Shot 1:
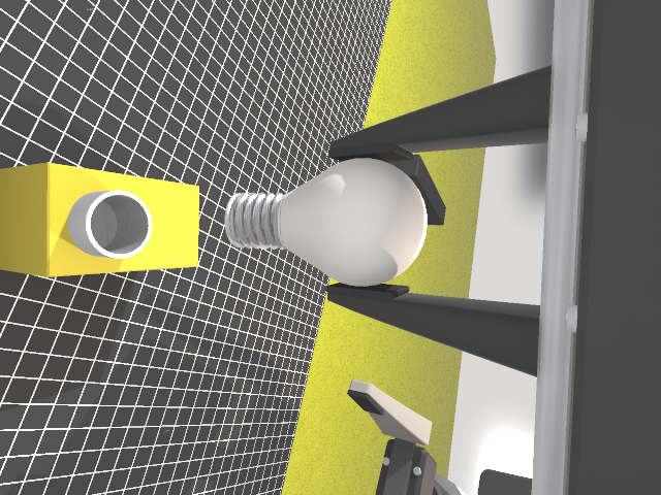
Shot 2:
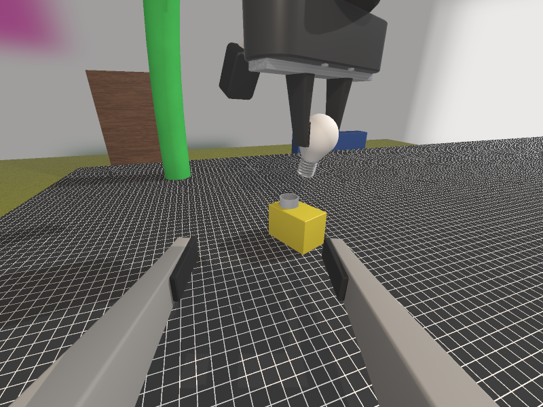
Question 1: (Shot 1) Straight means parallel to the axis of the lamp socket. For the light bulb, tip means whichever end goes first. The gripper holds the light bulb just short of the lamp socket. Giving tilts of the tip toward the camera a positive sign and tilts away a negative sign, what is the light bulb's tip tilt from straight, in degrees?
+17°
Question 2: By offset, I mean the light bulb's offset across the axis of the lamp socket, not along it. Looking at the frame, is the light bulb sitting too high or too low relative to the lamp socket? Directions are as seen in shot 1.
Too high
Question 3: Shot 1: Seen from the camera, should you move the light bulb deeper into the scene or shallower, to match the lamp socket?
Shallower
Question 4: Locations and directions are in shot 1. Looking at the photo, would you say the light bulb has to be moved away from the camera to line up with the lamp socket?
No
